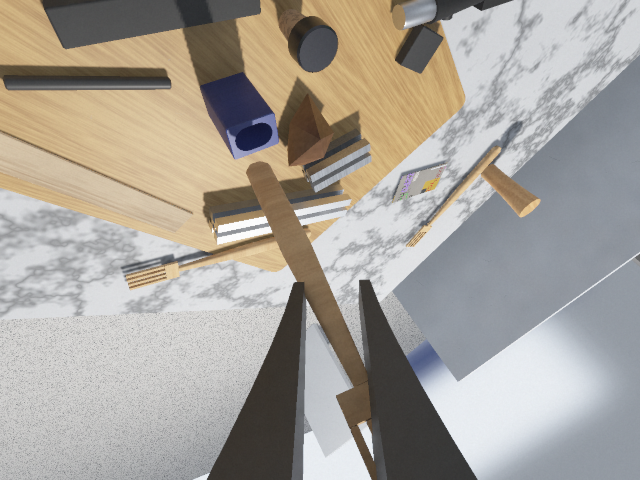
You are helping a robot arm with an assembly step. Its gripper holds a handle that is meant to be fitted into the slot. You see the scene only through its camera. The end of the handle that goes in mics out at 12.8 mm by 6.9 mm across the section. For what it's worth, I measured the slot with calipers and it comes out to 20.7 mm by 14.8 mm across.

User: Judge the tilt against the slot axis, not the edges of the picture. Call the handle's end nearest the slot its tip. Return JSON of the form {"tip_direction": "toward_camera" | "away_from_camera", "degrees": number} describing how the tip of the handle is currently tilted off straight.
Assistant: {"tip_direction": "away_from_camera", "degrees": 7}
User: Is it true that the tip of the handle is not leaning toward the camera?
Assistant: Yes
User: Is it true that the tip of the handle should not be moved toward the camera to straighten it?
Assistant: No
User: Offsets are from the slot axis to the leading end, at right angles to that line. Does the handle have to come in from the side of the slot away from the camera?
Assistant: Yes
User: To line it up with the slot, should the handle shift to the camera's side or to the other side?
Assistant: the camera's side
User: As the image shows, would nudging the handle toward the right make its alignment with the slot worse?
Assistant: No
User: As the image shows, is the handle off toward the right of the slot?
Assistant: No
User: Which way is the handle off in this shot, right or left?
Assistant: It's off to the left.
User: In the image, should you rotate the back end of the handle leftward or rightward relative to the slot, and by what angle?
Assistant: Rightward, 4°
